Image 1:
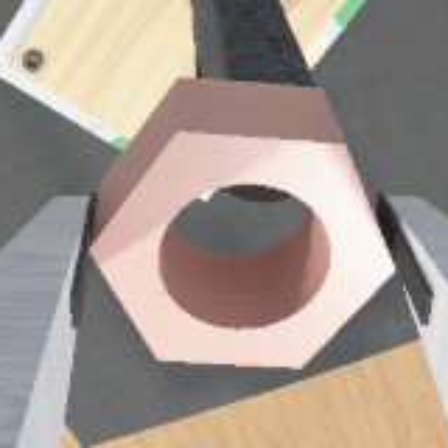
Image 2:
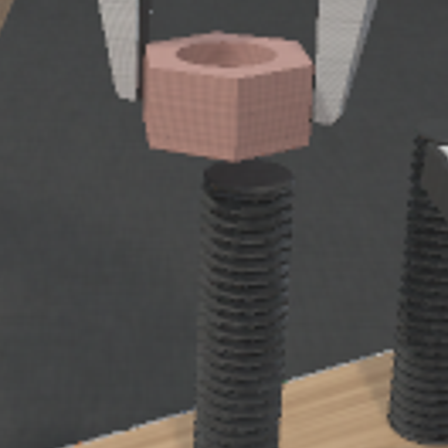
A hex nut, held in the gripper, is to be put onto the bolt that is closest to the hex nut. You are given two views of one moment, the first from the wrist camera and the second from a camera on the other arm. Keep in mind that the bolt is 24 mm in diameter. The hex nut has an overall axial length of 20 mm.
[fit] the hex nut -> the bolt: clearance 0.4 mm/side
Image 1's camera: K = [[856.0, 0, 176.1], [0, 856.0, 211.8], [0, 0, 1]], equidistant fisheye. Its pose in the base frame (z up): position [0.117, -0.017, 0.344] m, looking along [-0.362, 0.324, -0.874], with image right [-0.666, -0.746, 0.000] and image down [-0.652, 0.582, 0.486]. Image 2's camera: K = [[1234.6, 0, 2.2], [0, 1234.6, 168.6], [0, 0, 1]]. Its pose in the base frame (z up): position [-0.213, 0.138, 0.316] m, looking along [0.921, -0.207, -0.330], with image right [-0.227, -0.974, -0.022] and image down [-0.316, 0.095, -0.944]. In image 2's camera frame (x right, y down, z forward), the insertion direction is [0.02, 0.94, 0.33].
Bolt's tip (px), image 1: (268, 146)
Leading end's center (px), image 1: (236, 191)
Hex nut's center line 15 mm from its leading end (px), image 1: (242, 240)
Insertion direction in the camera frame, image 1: [0.00, -0.49, 0.87]
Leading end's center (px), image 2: (223, 132)
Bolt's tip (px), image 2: (248, 172)
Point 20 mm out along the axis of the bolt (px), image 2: (252, 97)
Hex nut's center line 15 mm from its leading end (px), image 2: (225, 75)
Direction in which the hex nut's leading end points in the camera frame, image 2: [0.03, 0.94, 0.34]
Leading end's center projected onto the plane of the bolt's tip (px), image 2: (222, 173)
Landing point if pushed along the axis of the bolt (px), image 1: (233, 162)
